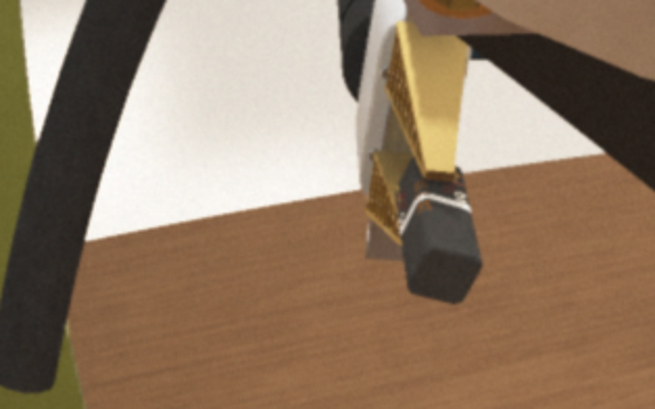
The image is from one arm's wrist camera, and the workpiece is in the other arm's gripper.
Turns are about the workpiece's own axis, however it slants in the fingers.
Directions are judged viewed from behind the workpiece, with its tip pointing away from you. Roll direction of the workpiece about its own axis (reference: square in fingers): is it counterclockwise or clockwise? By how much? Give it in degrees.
14° counterclockwise

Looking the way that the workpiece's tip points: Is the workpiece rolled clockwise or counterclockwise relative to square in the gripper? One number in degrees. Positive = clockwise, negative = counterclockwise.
-14

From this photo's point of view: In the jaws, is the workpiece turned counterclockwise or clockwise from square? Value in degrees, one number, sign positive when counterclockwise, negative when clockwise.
-14
